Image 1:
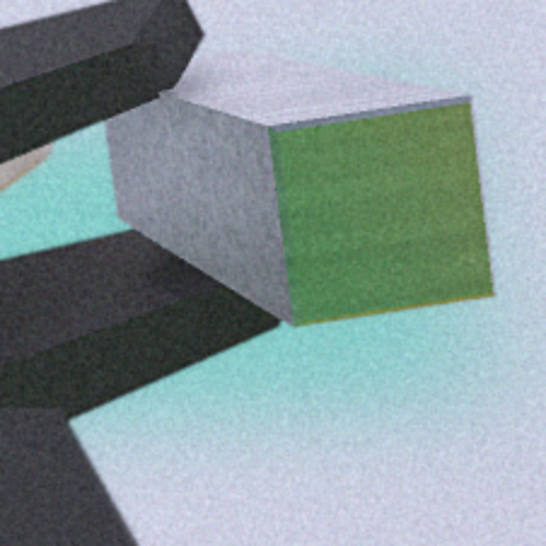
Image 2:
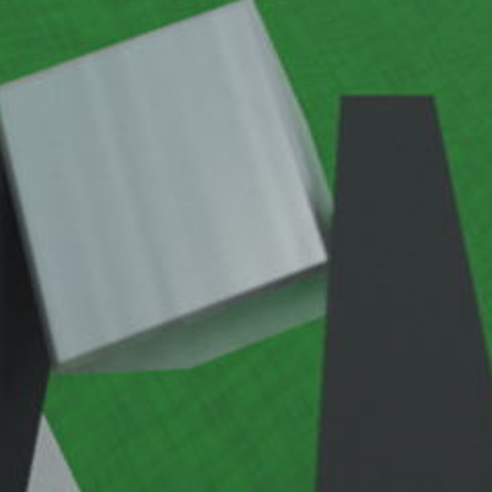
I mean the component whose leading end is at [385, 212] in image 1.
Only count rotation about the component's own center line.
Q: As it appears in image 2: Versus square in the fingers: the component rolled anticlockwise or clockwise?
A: anticlockwise
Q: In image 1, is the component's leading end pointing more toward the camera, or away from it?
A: toward
